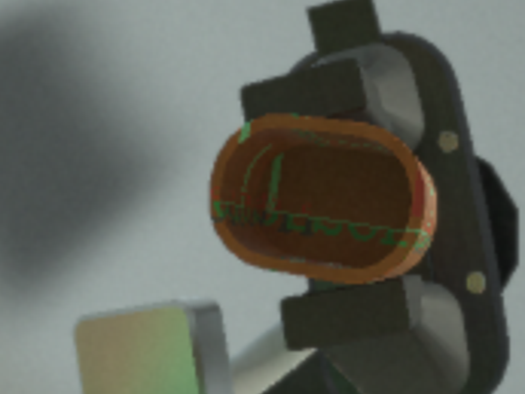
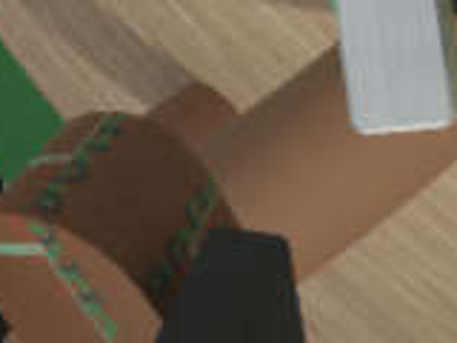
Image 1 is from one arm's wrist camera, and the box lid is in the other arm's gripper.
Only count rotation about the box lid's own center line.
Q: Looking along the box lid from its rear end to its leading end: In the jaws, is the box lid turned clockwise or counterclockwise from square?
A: counterclockwise
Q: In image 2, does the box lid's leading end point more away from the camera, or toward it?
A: away
